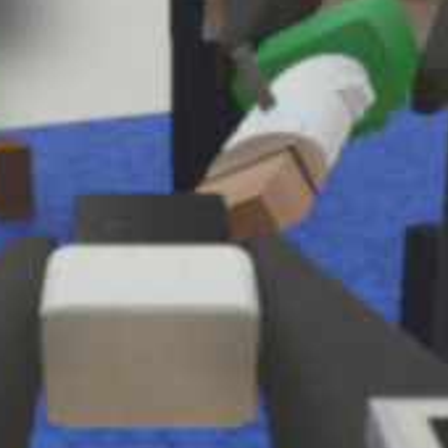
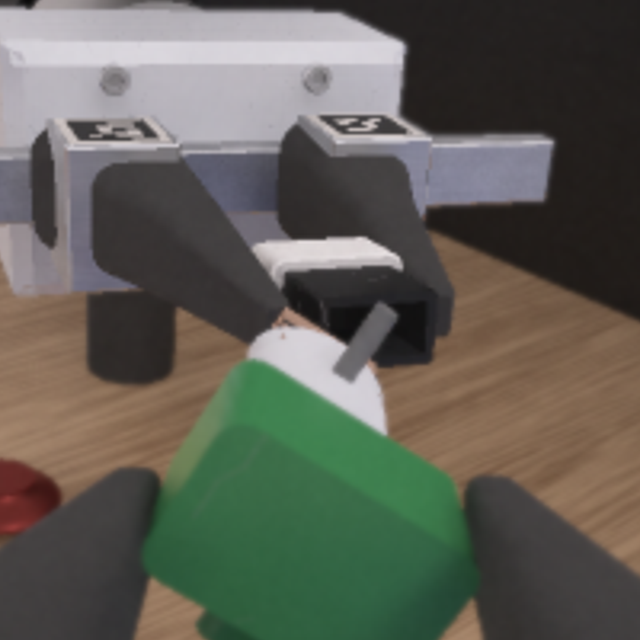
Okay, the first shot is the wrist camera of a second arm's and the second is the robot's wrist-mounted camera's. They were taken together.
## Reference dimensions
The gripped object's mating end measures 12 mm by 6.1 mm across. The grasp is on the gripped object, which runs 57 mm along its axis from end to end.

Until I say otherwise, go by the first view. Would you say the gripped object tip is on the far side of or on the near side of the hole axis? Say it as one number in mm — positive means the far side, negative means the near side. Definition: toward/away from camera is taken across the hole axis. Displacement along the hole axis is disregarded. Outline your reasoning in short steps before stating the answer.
The first view: tip at (234, 225), hole at (150, 233)
The second view: tip at (316, 349), hole at (378, 331)
Let g be the gap along the axis, d the offset away from the first view's camera, and s the offset to the right in the first view
s ≈ 8.9 mm
In the first view it looks 0.8 mm out along the axis: 0.47 g - 0.88 d + 0.08 s = 0.8
In the second view it looks -4.6 mm out along the axis: 0.47 g + 0.45 d - 0.76 s = -4.6
Solving: g = 3.1 mm, d = 1.6 mm
So: 1.6
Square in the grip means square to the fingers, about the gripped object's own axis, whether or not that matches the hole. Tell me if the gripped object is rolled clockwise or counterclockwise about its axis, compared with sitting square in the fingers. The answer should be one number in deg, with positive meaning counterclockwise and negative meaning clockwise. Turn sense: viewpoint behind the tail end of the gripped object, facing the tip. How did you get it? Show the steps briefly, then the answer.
Across its tip, its midline runs from (224, 207) to (244, 243)
Square in the fingers, that would run from (235, 206) to (233, 244)
So it's rolled about 32° clockwise
So: -32
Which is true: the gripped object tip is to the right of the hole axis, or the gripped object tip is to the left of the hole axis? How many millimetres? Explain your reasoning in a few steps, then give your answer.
Tip at (234, 225), hole at (150, 233)
Gap along the axis ≈ 2.9 mm
Pushed straight in, it lands at (236, 239)
Its miss has a component of 85.9 px right
Scale that way ≈ 9.7 px/mm
Offset = 85.9 / 9.7 = 8.9 mm
So: 8.9 mm right
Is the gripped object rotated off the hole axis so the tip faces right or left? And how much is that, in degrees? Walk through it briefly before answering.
Tip at (234, 225)
50 mm back along its center line: (330, 70)
If it were straight, that would be at (210, 69)
The difference has a component of 118.8 px right
At about 6.81 px/mm, that's 118.8 / 6.81 = 17.4 mm
Its tail end leans asin(17.4 / 50) = 20° that way, so its tip points left
So: 20° left
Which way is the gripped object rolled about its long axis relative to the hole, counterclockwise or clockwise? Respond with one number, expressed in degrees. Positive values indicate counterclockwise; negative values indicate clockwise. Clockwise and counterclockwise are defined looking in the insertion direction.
-32
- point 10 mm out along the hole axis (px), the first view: (150, 191)
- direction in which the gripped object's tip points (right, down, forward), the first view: [-0.35, 0.47, -0.81]
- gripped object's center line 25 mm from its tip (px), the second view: (314, 421)
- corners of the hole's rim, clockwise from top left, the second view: (329, 307), (428, 300), (424, 354), (327, 363)
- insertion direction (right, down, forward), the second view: [-0.34, -0.36, 0.87]
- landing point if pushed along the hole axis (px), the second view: (307, 342)
